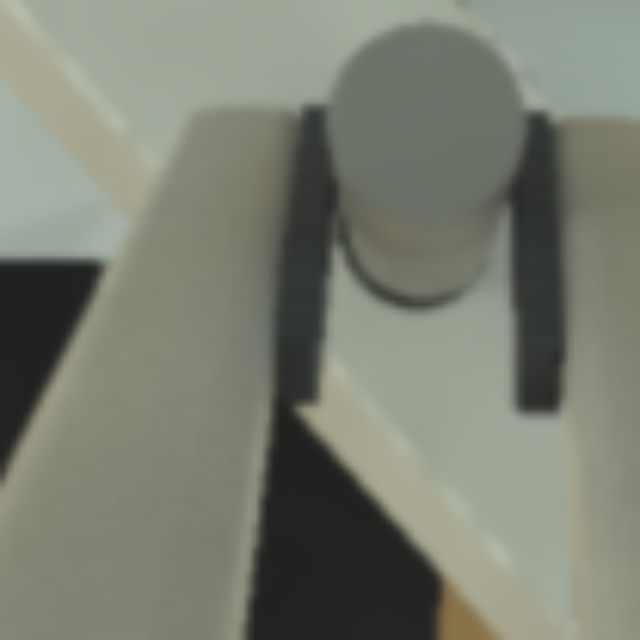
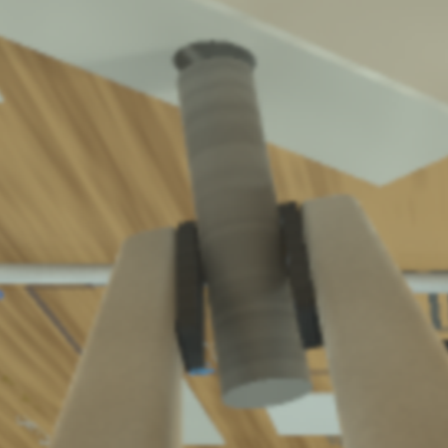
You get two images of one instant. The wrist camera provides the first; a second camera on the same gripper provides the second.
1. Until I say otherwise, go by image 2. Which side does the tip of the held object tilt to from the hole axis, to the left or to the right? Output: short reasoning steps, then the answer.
Tip at [214, 78]
30 mm back along its center line: [255, 322]
If it were straight, that would be at [204, 326]
The difference has a component of 50.5 px to the right
At about 9.45 px/mm, that's 50.5 / 9.45 = 5.3 mm
Its rear end leans asin(5.3 / 30) = 10° that way, so its tip points to the left
=> Left
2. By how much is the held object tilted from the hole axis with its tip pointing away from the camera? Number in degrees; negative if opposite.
+1
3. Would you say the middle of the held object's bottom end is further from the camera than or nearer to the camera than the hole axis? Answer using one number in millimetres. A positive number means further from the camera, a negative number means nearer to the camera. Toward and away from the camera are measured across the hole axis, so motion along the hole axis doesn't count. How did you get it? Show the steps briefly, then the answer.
Image 2: tip at [214, 78], hole at [214, 62]
Image 1: tip at [422, 224], hole at [417, 231]
Let g be the gap along the axis, d the offset away from image 2's camera, and s the offset to the right in image 2
s ≈ 0.1 mm
In image 2 it looks 1.9 mm out along the axis: 0.86 g + 0.5 d = 1.9
In image 1 it looks -0.2 mm across the axis (down is positive): -0.73 d - 0.68 s = -0.2
Solving: g = 2.1 mm, d = 0.2 mm
=> +0.2
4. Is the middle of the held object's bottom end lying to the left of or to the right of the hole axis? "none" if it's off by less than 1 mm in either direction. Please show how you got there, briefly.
Tip at [214, 78], hole at [214, 62]
Gap along the axis ≈ 2.1 mm
Pushed straight in, it lands at [215, 63]
Its miss has a component of 0.4 px to the right
Scale that way ≈ 8.17 px/mm
Offset = 0.4 / 8.17 = 0.0 mm
=> none
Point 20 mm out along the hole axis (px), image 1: [481, 192]
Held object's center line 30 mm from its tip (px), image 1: [425, 145]
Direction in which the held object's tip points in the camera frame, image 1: [0.00, 0.14, 0.99]
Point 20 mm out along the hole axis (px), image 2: [208, 217]
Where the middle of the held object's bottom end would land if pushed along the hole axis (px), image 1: [417, 227]
